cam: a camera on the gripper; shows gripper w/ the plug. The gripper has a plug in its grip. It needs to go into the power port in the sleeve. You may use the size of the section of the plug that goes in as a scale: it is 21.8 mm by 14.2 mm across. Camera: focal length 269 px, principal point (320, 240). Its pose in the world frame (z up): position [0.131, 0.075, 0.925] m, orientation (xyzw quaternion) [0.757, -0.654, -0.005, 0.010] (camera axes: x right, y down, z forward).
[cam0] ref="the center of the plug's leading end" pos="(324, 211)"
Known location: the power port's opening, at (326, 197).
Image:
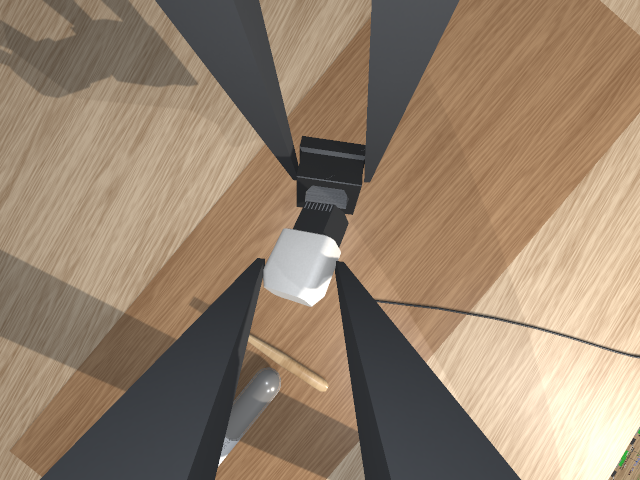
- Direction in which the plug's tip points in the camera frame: [0.36, -0.85, 0.37]
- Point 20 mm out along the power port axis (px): (322, 229)
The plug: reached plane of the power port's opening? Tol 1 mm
No
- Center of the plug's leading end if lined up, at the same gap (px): (324, 214)
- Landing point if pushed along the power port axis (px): (327, 194)
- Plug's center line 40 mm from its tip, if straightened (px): (313, 289)
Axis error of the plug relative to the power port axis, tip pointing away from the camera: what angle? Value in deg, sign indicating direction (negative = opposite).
-8.3
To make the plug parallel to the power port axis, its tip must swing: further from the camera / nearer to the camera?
Further
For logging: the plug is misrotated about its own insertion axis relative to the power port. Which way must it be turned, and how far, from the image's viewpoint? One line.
clockwise 22.8 degrees
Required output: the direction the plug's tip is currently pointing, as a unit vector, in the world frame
[0.89, -0.24, -0.39]
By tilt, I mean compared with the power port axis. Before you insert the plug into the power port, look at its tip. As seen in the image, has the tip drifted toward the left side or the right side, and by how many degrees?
The right side, 13.8 degrees
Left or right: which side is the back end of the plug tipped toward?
Left
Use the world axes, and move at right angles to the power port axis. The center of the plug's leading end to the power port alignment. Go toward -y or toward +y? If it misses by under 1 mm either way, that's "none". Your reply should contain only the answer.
none
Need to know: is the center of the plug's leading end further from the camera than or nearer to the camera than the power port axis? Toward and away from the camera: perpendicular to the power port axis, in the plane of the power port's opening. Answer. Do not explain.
Nearer
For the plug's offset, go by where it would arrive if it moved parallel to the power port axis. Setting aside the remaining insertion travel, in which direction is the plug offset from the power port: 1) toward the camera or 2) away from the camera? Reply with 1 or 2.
1
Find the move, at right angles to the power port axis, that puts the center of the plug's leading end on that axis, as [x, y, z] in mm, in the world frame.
[-1.2, -0.1, -2.0]
